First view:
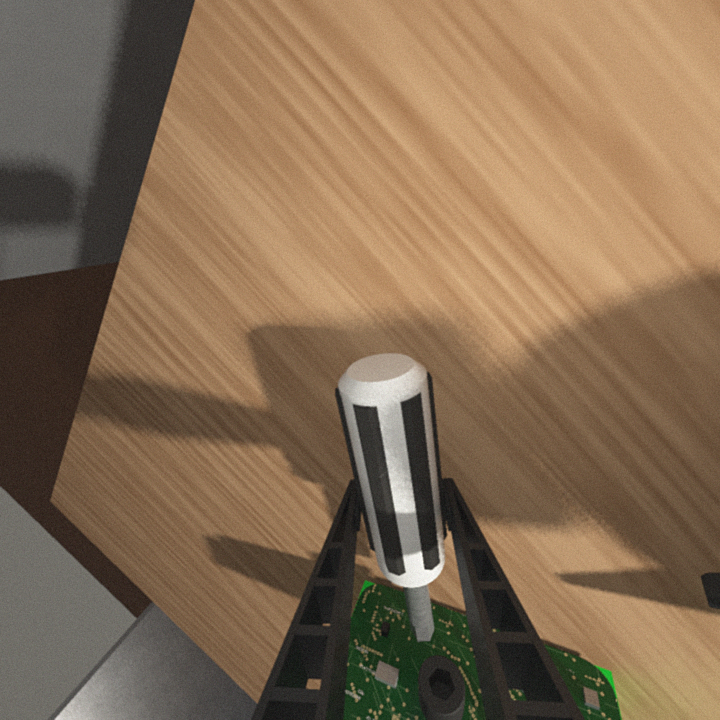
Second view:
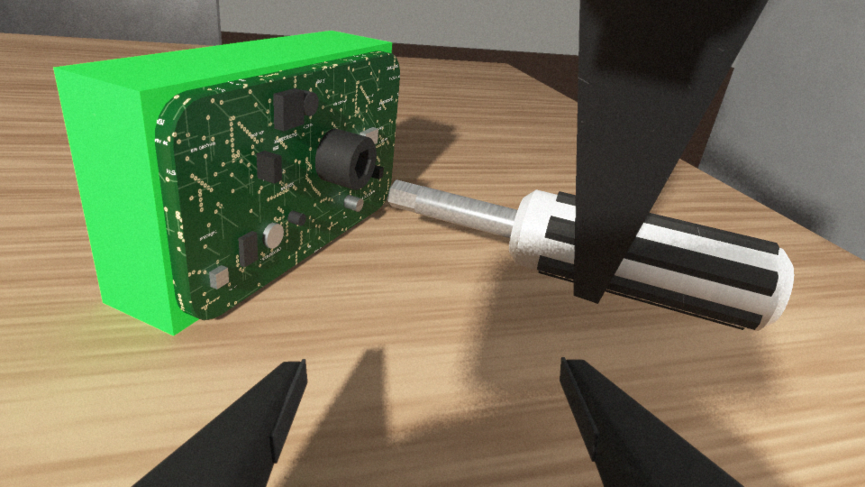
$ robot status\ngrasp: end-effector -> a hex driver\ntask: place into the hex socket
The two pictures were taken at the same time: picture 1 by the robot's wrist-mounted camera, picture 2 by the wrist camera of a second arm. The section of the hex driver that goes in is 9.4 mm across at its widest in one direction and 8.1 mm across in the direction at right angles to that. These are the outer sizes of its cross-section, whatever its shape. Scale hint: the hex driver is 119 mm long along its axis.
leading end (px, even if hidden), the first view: (422, 630)
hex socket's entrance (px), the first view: (441, 683)
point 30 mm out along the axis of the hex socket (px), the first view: (442, 638)
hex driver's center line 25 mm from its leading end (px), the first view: (416, 590)
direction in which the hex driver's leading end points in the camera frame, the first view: [0.17, 0.91, 0.37]
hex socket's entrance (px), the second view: (363, 164)
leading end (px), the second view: (392, 192)
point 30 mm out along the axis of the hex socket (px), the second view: (449, 188)
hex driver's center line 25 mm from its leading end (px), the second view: (462, 210)
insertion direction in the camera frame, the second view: [-0.90, -0.29, 0.33]
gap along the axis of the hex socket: 6.4 mm
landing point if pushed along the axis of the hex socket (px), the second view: (376, 187)
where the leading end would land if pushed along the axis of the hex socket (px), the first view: (422, 638)
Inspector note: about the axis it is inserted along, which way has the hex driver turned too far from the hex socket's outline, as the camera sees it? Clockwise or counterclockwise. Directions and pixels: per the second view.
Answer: counterclockwise
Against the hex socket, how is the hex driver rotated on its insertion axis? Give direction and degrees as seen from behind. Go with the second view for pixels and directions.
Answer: Anticlockwise 18.3°
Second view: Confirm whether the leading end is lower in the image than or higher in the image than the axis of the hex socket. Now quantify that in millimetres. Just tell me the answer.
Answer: 6.2 mm lower
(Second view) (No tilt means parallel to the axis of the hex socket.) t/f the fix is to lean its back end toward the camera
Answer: true
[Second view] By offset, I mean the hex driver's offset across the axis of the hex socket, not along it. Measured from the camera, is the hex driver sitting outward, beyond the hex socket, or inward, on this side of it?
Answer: Outward
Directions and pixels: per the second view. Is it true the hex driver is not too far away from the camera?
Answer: No
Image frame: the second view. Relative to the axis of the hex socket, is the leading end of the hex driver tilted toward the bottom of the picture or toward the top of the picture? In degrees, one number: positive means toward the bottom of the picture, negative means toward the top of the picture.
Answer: 2.0
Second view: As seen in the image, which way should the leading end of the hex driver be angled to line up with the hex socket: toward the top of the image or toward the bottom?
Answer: top
